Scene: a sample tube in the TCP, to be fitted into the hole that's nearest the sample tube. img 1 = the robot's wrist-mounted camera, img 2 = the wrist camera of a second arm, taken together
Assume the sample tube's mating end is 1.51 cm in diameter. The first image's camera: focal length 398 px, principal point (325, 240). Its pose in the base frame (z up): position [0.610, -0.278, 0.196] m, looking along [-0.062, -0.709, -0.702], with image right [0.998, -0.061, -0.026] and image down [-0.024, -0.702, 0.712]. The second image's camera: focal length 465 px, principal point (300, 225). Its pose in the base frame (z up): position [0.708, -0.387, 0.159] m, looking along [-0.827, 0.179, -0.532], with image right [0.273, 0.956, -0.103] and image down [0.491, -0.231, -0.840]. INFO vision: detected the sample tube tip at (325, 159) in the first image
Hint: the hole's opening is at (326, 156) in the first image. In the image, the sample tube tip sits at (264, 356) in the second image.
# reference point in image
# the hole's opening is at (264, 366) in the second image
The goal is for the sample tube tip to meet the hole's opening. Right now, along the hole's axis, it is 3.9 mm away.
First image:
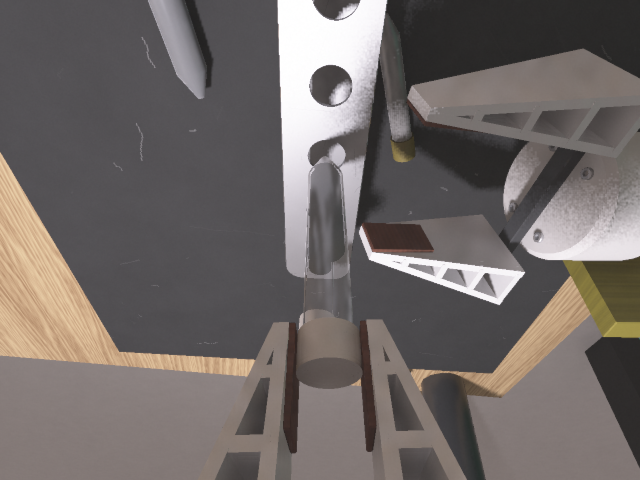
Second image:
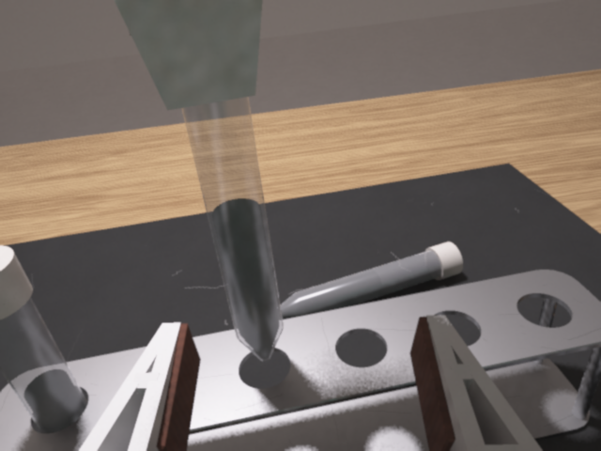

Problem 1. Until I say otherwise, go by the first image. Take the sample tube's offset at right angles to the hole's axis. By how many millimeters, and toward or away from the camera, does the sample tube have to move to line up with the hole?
0.8 mm away from the camera.

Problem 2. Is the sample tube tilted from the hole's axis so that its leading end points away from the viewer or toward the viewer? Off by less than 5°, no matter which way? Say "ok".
ok
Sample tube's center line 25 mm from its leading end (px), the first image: (325, 193)
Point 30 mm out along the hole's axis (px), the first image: (324, 197)
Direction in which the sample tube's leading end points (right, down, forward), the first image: [-0.01, -0.71, 0.71]
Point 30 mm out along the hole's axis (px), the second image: (250, 298)
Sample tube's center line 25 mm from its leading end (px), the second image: (254, 301)
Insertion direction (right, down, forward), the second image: [0.10, 0.84, 0.53]
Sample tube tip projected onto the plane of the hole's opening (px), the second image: (266, 364)
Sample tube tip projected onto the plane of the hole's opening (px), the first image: (325, 154)

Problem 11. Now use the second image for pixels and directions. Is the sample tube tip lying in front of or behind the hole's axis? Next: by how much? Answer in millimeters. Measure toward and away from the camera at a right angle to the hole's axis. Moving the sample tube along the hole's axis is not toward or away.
0.6 mm behind
